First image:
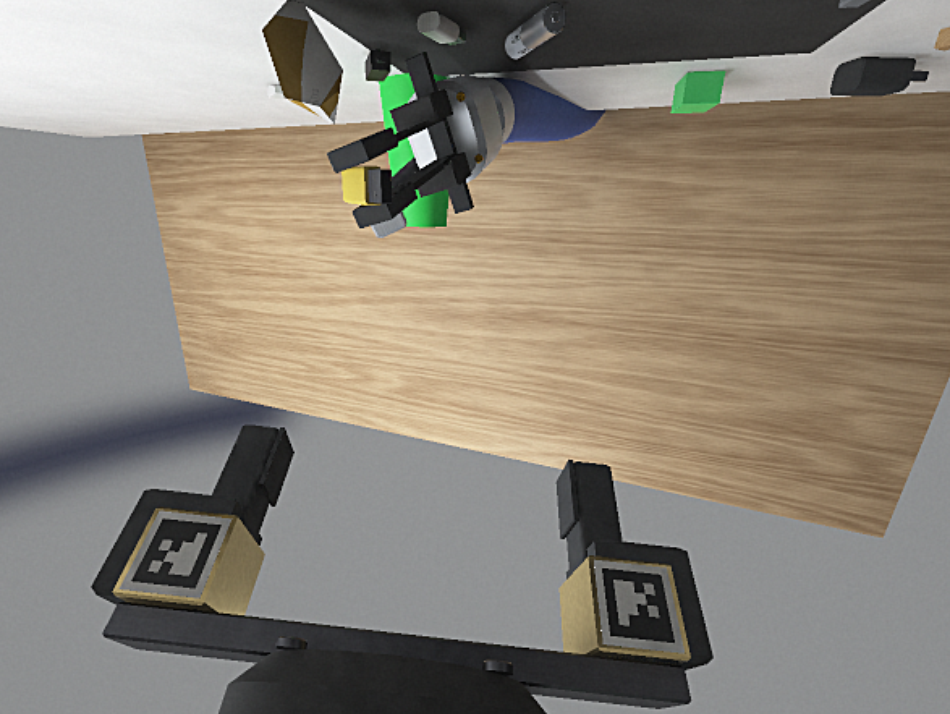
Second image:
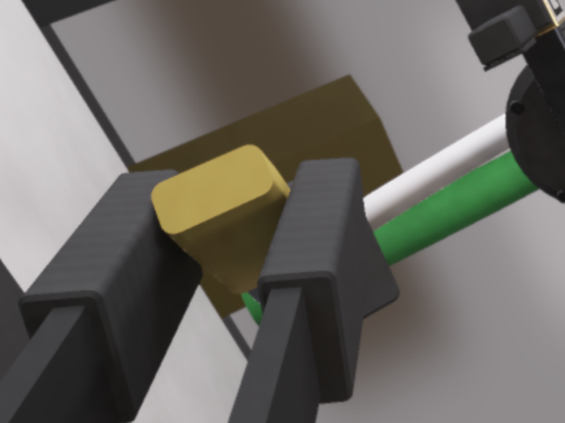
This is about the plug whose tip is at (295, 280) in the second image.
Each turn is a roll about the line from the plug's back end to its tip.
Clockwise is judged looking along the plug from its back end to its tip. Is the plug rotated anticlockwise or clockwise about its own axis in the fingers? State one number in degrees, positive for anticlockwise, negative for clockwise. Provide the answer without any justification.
22
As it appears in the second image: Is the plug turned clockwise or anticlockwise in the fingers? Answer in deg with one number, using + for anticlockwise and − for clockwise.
22
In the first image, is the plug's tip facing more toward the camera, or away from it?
toward
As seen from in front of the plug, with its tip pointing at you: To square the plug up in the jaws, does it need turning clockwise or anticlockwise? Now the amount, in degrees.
22° anticlockwise
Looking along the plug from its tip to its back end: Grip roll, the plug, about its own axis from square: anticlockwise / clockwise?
clockwise
